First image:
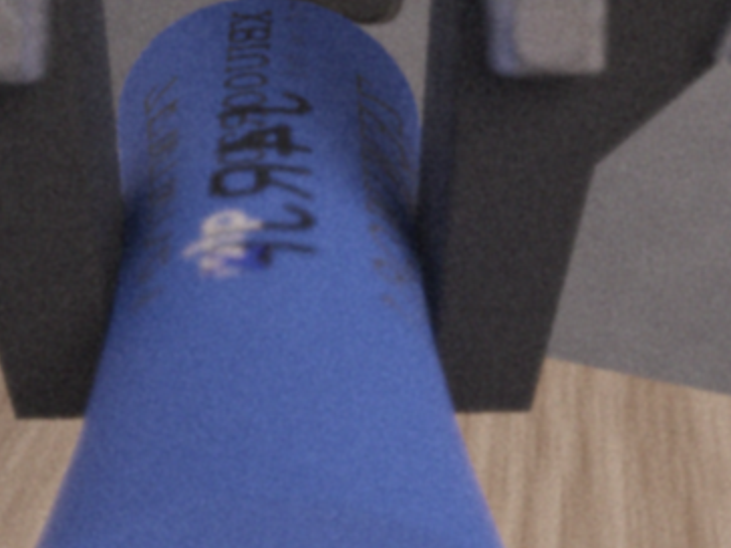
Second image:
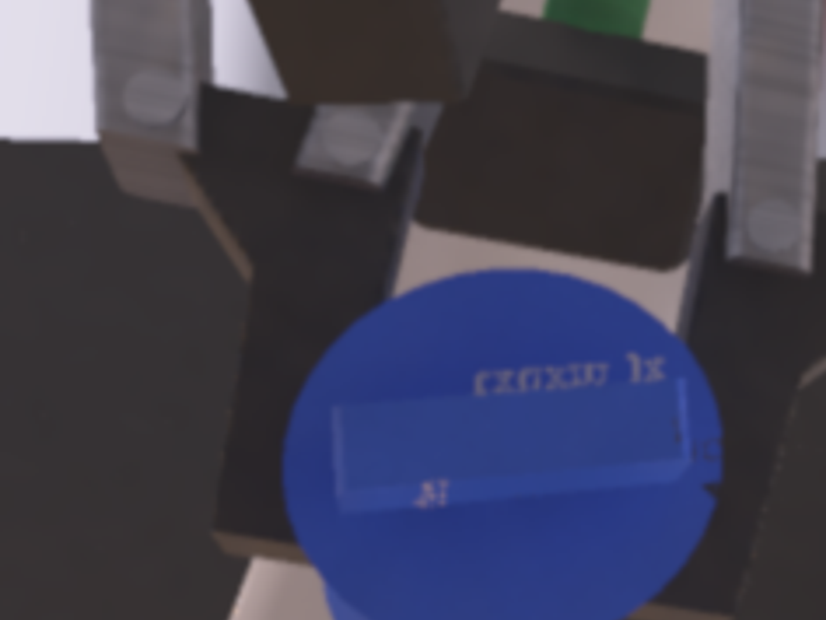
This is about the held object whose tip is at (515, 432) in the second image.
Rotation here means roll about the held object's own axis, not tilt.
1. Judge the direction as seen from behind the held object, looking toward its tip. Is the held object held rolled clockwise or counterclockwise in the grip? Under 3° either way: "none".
clockwise
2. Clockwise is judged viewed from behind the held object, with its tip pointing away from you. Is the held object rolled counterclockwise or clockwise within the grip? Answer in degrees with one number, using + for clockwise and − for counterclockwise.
15.8
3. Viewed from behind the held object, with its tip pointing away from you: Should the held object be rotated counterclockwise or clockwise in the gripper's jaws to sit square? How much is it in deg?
counterclockwise, 15.8°
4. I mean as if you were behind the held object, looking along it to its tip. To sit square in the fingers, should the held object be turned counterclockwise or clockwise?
counterclockwise
